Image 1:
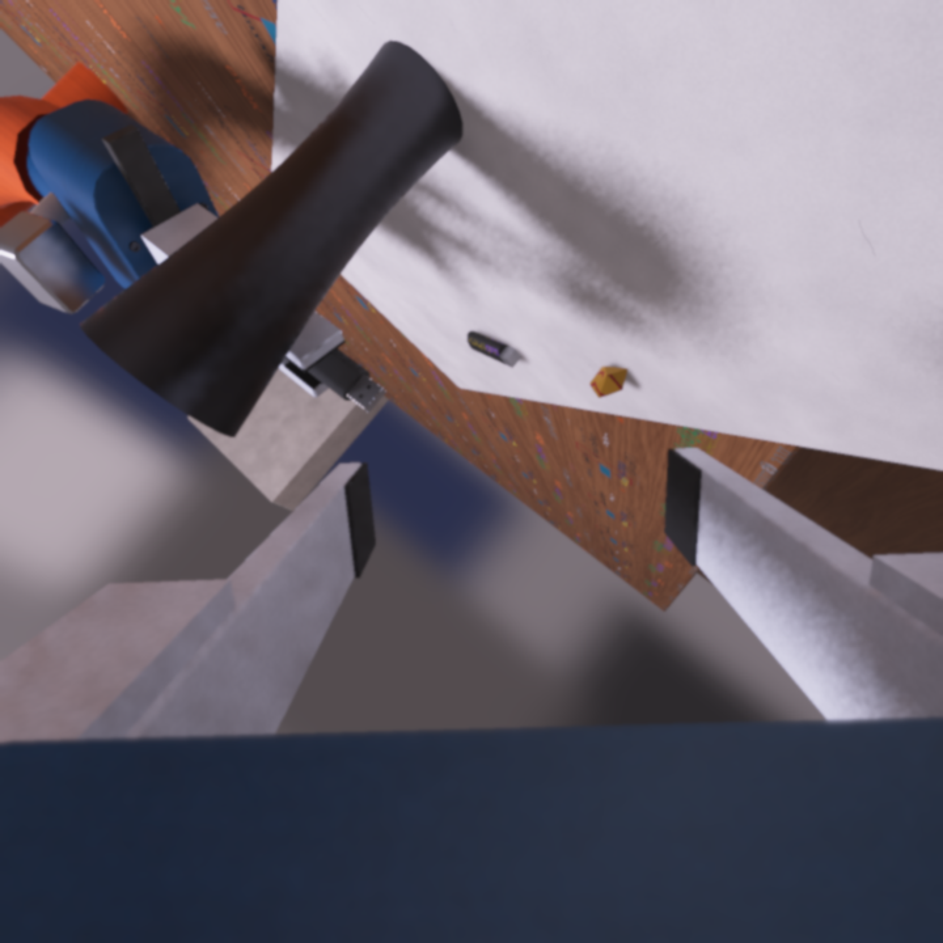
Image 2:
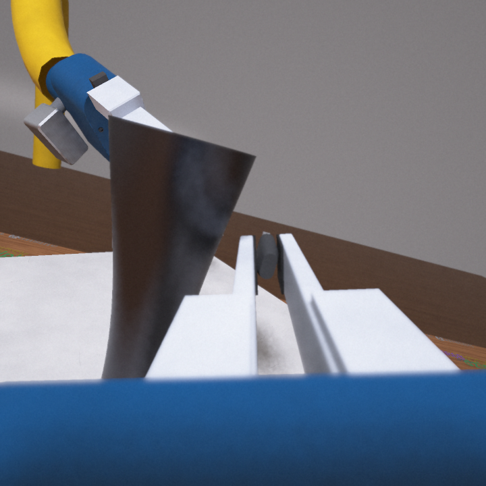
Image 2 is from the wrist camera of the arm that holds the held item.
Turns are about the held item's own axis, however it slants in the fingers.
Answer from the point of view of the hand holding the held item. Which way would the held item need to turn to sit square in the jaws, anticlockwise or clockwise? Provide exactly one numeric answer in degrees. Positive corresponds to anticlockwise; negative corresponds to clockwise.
+18

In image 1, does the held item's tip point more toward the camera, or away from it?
Toward
